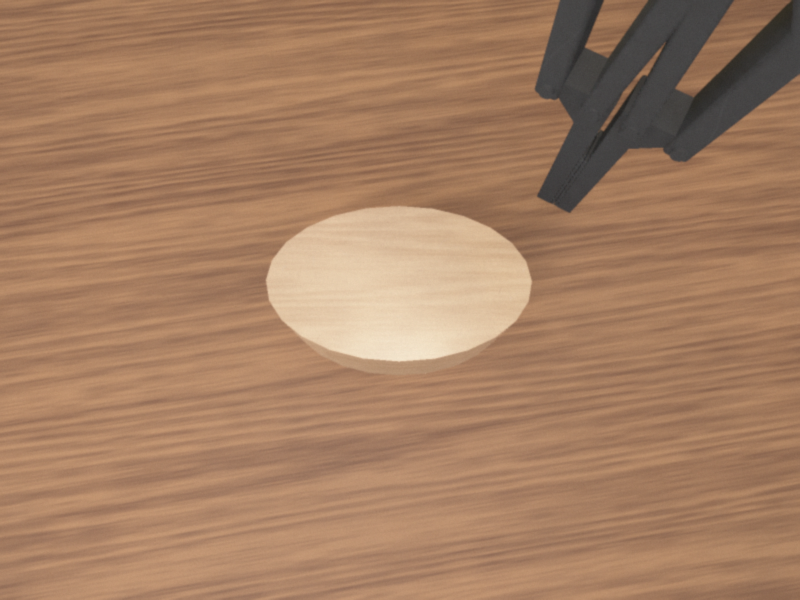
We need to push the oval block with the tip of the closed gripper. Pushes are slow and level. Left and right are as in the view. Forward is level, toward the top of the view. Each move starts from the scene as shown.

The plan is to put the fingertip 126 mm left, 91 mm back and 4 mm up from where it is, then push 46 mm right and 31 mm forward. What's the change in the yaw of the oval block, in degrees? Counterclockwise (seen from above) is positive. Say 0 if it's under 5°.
0

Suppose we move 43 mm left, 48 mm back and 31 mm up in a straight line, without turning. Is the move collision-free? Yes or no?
No

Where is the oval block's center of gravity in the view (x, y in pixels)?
(398, 296)

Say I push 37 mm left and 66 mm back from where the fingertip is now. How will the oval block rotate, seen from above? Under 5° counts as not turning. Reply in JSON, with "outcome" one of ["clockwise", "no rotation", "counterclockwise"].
{"outcome": "clockwise"}

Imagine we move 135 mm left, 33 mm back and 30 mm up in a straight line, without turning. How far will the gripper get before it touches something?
About 61 mm

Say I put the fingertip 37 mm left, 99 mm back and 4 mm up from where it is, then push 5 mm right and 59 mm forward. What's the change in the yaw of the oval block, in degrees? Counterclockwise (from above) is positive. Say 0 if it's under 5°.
35

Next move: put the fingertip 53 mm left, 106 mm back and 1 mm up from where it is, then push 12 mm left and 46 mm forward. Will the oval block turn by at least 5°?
No

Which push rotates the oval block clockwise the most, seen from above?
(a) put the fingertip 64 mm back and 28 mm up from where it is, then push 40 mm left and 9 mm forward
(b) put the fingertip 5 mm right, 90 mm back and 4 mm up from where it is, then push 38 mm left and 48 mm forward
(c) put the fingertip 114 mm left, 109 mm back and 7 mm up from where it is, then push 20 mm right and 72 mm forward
(c)

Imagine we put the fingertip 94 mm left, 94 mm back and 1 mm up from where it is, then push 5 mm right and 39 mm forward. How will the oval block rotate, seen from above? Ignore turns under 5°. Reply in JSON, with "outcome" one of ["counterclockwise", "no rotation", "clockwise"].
{"outcome": "clockwise"}

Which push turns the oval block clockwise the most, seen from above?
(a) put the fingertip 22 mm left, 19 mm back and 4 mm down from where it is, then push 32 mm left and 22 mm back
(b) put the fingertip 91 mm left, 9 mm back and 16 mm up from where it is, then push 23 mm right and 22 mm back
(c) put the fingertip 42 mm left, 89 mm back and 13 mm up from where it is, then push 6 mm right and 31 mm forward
(b)
